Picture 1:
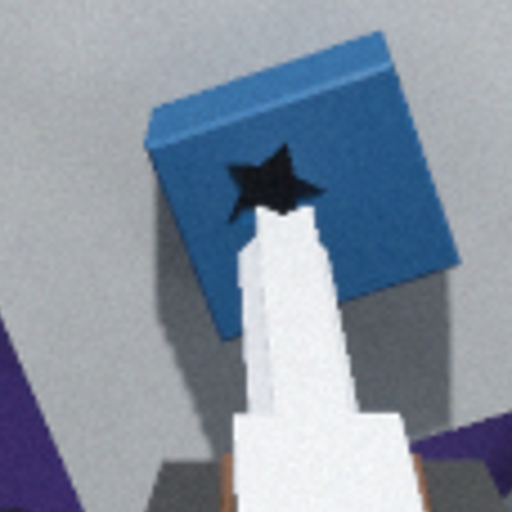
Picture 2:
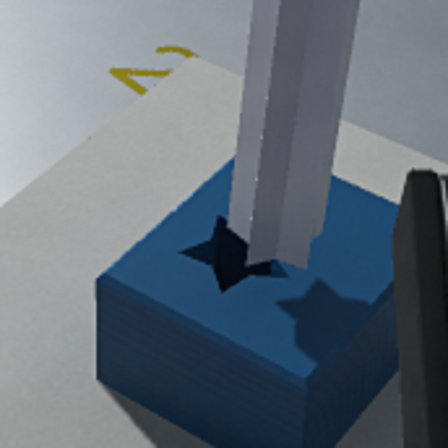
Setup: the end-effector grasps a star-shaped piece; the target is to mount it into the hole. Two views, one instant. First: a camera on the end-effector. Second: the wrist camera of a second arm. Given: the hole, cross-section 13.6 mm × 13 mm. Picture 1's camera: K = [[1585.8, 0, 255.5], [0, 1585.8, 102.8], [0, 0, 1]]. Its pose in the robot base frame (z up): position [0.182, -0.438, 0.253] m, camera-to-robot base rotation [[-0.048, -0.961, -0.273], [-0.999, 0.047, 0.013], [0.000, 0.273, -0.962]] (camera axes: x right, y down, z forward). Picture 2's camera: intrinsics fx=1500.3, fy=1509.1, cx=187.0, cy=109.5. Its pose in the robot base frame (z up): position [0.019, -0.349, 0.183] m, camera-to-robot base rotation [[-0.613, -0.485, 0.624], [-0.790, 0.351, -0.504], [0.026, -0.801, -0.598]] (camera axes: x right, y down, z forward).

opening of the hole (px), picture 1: (270, 193)
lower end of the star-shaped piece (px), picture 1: (283, 239)
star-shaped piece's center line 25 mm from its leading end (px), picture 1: (294, 327)
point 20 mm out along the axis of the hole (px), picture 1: (272, 251)
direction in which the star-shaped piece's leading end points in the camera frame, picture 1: [-0.03, -0.30, 0.95]
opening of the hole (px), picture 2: (238, 253)
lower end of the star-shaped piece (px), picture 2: (274, 241)
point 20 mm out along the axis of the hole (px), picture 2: (247, 115)
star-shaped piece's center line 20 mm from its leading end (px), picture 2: (294, 99)
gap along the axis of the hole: 4.4 mm
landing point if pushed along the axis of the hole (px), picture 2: (272, 269)
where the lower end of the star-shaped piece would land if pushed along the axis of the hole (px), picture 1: (282, 227)
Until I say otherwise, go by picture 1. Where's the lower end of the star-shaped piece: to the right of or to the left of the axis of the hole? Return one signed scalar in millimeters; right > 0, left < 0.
1.4
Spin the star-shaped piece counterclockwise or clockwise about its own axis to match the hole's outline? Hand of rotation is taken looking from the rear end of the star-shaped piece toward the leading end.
counterclockwise
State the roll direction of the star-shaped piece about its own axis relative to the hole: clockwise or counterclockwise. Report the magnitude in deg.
clockwise, 19°
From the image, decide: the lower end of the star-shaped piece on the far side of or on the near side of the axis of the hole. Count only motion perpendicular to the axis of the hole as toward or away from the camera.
far side
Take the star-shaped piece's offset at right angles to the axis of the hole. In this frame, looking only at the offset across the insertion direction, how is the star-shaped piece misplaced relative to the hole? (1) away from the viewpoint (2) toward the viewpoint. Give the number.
1
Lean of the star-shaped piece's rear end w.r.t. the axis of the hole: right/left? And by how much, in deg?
right, 2°
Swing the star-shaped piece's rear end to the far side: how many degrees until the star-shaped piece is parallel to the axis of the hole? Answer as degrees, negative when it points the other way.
-2
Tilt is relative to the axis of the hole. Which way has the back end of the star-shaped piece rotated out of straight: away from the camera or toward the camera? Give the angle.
Away from the camera, 2°
